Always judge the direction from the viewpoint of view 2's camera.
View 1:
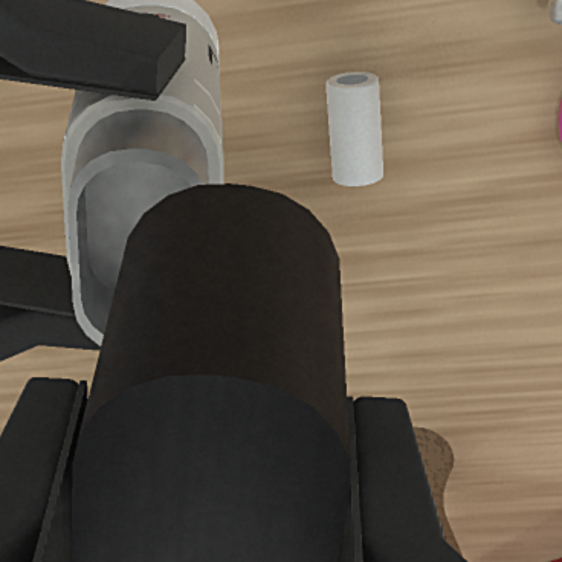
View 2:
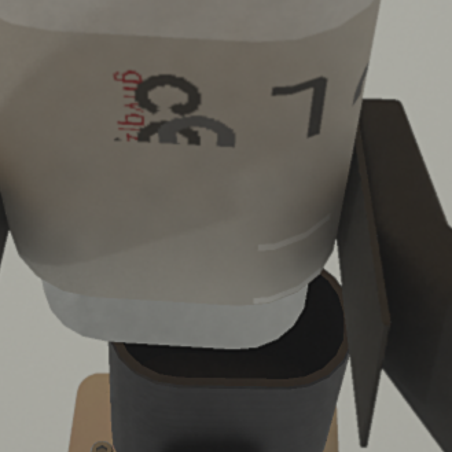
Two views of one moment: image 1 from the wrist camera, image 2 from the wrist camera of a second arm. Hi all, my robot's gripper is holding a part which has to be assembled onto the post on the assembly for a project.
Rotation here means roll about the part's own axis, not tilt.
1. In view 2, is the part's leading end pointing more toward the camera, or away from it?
toward

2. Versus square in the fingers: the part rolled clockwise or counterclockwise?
counterclockwise

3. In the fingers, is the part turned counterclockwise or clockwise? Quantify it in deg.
counterclockwise, 3°
